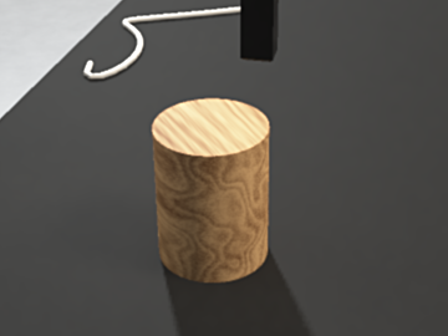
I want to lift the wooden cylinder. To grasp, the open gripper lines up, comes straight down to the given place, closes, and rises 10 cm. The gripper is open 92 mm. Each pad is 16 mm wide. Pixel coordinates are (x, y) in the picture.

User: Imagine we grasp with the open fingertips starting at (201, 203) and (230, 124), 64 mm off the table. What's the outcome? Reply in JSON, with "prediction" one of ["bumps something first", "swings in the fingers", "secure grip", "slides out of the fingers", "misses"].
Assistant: {"prediction": "secure grip"}
